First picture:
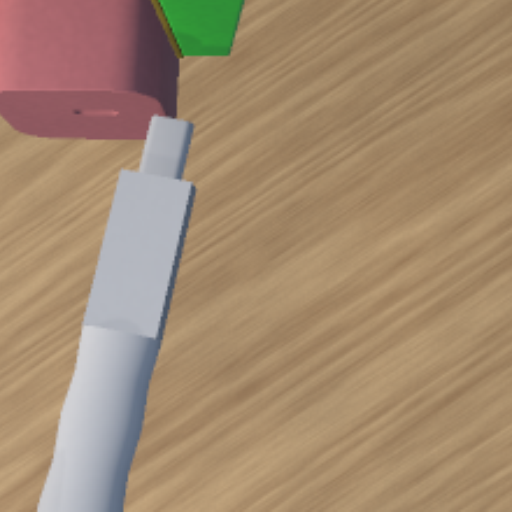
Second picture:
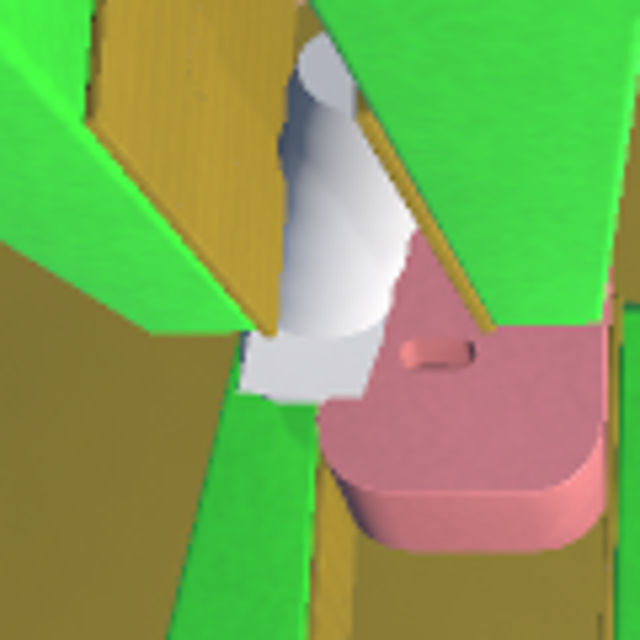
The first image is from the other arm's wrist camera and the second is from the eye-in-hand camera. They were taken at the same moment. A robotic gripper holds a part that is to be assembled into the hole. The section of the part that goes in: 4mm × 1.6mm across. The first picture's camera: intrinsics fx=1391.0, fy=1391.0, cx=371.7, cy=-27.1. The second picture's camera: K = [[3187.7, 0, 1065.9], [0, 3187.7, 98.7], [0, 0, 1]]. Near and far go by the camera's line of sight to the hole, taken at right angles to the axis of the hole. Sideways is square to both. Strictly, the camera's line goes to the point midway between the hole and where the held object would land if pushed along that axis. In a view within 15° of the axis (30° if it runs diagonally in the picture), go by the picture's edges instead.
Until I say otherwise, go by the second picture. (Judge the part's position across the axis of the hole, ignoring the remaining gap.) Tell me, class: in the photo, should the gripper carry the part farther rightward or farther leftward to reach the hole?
It should carry it farther rightward.
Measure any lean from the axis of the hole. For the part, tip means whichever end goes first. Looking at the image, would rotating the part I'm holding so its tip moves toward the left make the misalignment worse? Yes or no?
Yes
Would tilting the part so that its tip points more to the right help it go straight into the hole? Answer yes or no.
yes
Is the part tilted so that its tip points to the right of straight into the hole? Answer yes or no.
no
